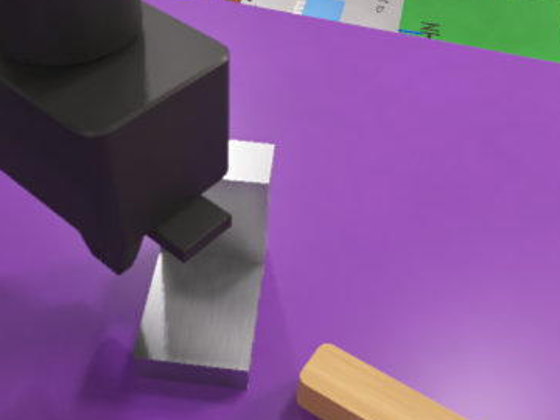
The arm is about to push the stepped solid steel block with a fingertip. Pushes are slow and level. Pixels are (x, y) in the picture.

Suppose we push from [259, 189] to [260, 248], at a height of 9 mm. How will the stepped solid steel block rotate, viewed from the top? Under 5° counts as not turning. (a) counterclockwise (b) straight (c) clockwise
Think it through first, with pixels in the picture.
In the picture, it goes mostly down.
The center of mass is at [210, 250]. Projected to the push's height, it's at [210, 269].
The push's line passes right of the center of mass.
Pushing down, right of the center of mass, turns it clockwise.
Answer: c
